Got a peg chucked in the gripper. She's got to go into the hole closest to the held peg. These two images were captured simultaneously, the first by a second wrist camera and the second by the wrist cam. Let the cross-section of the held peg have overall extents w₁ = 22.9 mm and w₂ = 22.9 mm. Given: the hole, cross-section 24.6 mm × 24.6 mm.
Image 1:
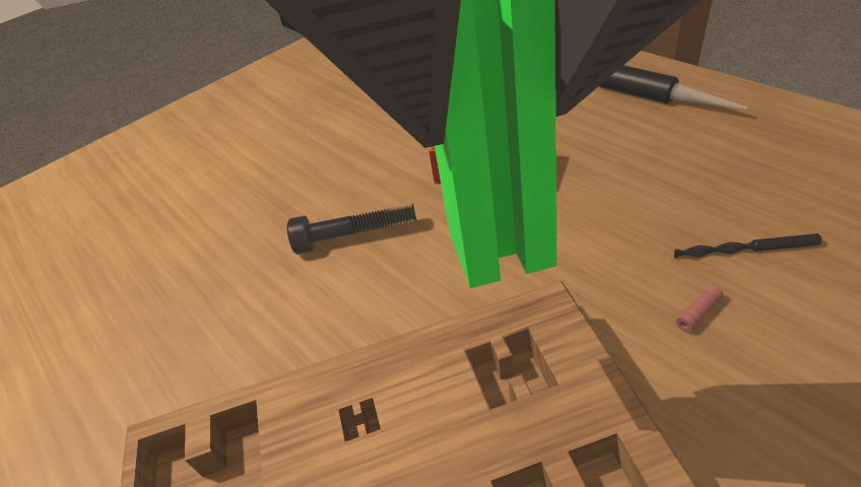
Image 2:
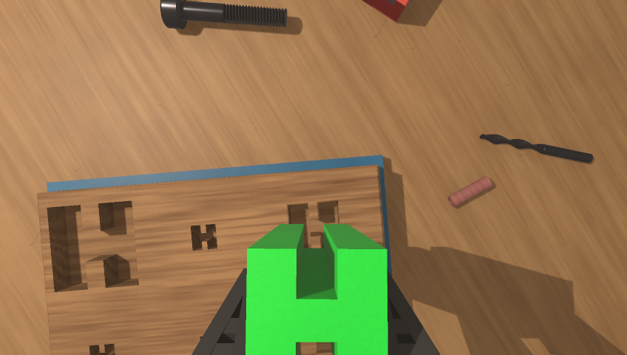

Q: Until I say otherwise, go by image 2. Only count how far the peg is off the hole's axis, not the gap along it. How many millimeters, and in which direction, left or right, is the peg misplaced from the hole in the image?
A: 1.0 mm, left
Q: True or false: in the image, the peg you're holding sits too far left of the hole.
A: True
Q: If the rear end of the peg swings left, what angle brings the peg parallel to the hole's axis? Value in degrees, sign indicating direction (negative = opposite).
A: 0
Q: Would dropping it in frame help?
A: No
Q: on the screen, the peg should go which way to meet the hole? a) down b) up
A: b
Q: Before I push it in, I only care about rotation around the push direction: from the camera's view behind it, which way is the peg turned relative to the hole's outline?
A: Clockwise
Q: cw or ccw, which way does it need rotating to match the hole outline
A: ccw
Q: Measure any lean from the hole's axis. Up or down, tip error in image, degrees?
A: Down 5°
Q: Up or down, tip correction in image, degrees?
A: Up 5°
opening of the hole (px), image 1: (510, 366)
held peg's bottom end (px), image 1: (500, 248)
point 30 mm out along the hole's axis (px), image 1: (507, 314)
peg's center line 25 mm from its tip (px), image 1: (492, 171)
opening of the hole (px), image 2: (315, 228)
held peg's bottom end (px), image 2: (313, 258)
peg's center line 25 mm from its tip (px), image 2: (314, 271)
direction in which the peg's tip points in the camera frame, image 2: [0.00, 0.07, 1.00]
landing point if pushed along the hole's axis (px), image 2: (313, 230)
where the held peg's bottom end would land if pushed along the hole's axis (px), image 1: (508, 369)
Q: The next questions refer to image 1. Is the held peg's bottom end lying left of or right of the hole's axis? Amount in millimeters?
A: 0.7 mm left
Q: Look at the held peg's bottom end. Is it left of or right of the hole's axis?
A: left
